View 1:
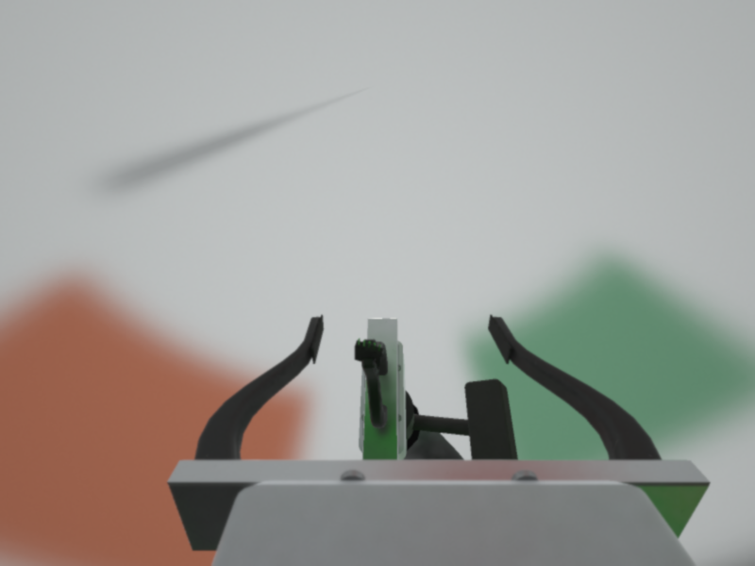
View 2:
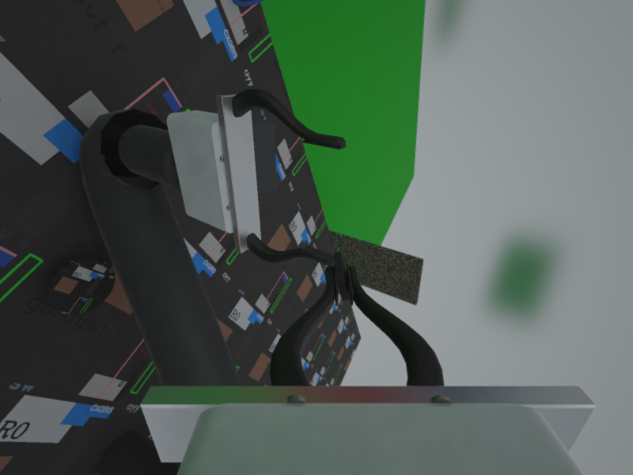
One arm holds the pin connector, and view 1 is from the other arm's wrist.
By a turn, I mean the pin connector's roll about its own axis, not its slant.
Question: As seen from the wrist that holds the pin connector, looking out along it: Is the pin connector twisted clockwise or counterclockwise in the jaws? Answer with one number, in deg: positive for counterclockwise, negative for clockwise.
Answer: 16
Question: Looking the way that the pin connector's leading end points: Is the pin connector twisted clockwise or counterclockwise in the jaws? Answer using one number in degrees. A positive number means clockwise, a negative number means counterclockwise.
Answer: -16
